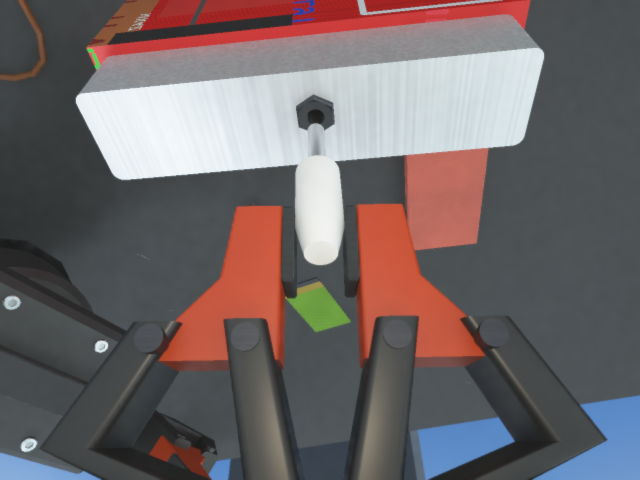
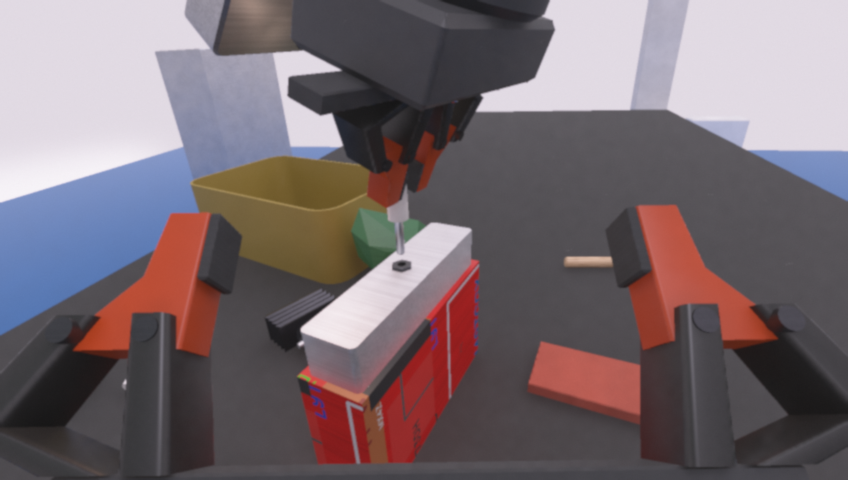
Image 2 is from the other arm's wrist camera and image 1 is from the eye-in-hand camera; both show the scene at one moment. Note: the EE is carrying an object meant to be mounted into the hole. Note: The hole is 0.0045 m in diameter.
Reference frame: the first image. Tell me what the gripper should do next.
It's lined up and straight, so push it straight in.
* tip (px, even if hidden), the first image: (315, 129)
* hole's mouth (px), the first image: (315, 117)
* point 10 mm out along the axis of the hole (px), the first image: (315, 139)
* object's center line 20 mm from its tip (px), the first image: (317, 179)
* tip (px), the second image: (400, 253)
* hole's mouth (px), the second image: (401, 264)
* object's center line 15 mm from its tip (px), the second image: (398, 224)
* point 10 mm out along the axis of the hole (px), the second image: (400, 245)
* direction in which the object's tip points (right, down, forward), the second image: [0.04, 0.91, 0.42]
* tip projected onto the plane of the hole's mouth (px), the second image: (401, 264)
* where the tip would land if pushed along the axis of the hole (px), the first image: (315, 117)
